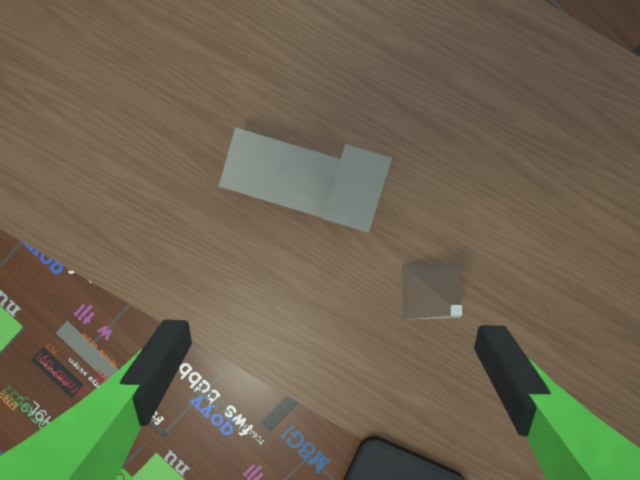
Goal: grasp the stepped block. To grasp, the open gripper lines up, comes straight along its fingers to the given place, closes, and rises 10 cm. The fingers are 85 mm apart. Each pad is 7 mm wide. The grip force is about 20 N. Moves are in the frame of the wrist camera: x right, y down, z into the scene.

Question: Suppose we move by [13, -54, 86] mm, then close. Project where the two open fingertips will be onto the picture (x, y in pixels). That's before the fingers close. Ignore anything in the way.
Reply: [271, 190] and [430, 191]

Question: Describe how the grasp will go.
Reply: It's held firmly, and lifts cleanly.

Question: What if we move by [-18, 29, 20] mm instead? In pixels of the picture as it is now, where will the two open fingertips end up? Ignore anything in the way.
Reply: [159, 399] and [399, 405]

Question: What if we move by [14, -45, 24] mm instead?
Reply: [252, 193] and [485, 194]

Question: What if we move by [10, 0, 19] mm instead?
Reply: [236, 318] and [480, 323]

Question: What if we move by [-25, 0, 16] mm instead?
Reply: [135, 320] and [381, 324]
